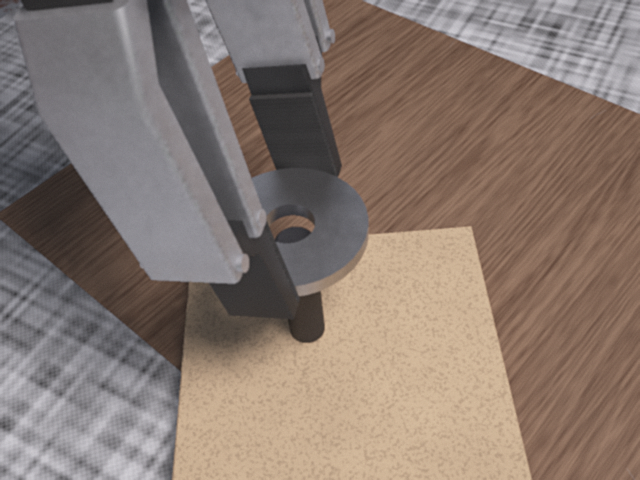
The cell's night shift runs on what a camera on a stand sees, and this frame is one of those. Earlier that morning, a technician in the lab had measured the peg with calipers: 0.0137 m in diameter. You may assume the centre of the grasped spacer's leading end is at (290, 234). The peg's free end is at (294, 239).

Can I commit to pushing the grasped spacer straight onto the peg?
Yes. It's lined up and straight, so slide it straight on.
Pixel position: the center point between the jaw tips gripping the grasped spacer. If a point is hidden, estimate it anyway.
(289, 235)
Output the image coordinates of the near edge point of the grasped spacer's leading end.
(300, 296)
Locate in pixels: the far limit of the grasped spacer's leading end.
(282, 180)
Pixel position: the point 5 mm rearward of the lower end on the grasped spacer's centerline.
(289, 224)
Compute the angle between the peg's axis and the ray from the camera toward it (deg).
41°
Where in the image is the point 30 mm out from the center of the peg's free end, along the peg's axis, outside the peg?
(284, 174)
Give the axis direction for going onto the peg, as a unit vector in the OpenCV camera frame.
[0.08, 0.65, 0.76]
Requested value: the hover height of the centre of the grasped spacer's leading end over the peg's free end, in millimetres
1.9 mm
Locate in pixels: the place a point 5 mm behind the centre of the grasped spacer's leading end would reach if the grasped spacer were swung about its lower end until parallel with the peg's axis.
(289, 224)
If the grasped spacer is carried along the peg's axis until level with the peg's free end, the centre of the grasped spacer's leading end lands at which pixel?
(291, 238)
